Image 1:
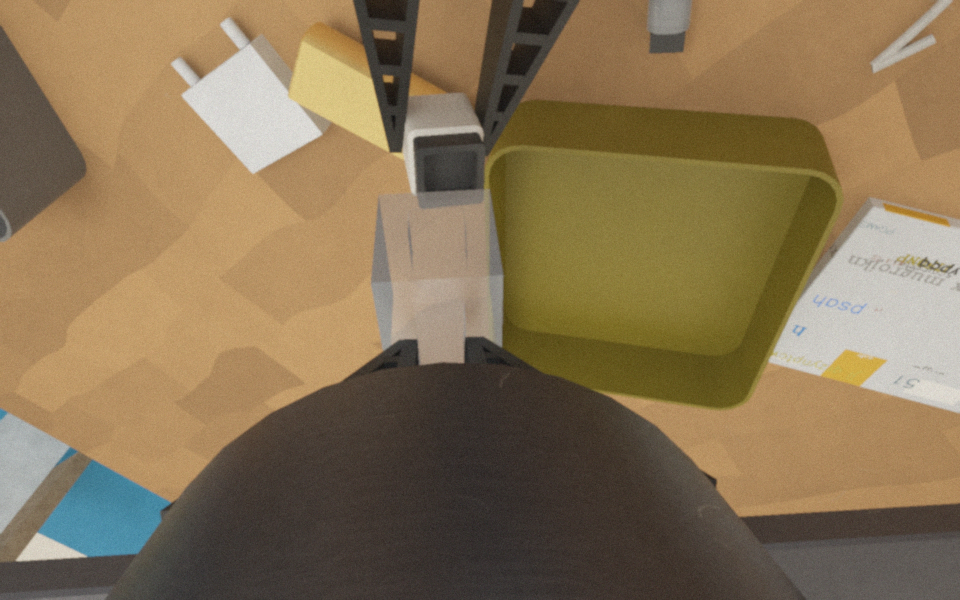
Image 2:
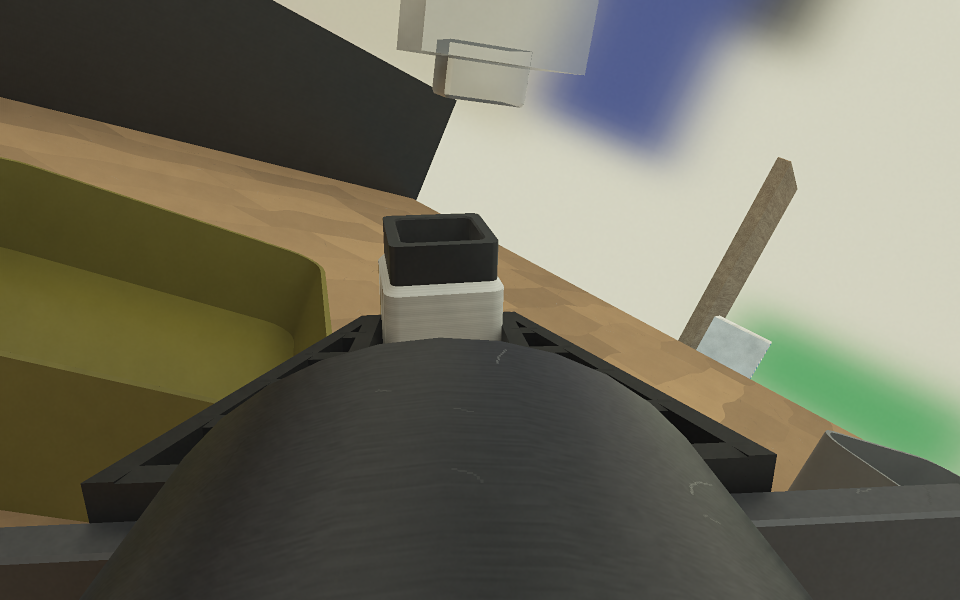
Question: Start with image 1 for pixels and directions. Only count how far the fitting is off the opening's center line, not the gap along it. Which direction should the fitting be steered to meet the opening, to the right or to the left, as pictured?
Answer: It should be steered to the right.
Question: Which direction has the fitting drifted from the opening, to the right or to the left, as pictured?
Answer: It has drifted to the left.
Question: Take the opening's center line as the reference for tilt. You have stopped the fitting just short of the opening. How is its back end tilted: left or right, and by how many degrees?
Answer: Left, 7°
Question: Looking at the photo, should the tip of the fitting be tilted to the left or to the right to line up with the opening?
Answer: To the left.
